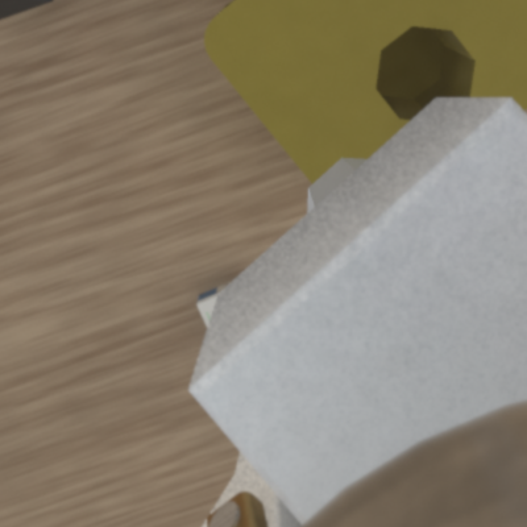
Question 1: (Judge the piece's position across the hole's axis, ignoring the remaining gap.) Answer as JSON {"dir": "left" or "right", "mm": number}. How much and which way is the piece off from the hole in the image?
{"dir": "left", "mm": 25.6}
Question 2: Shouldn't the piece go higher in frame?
Yes
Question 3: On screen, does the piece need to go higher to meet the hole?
Yes
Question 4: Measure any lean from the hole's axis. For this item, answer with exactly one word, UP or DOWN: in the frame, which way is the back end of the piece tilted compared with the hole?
UP
